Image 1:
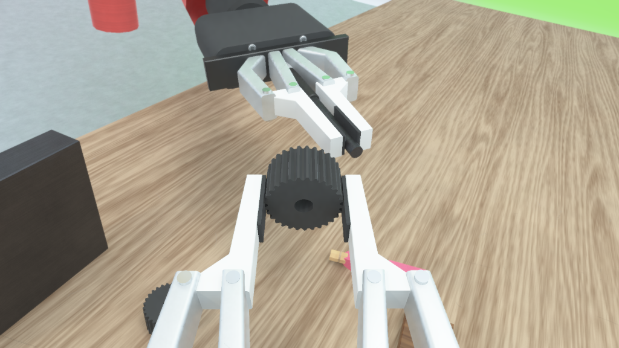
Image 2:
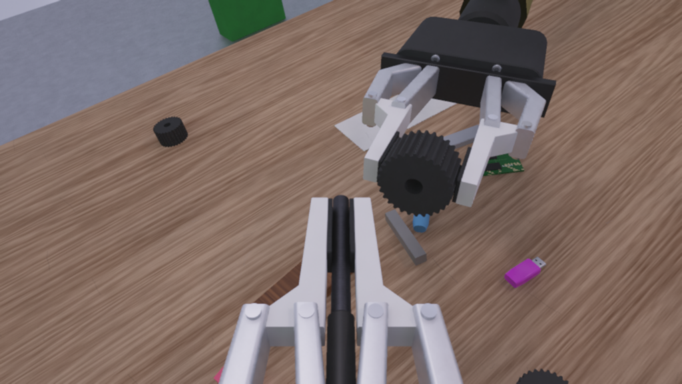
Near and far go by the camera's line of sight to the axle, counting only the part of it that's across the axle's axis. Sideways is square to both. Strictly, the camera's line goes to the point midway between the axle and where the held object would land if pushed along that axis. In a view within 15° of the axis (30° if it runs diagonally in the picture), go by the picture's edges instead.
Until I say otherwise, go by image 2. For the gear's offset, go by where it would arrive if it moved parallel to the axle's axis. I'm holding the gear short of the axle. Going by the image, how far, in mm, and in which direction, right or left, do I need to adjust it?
29 mm, left

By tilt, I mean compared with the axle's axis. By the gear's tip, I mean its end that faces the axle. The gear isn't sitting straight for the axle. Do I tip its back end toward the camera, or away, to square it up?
Toward

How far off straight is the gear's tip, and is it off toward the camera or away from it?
6°, toward the camera

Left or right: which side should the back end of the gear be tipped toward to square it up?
Left

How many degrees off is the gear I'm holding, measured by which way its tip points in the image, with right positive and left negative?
-22°

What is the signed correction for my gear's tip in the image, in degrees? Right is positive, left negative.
22°
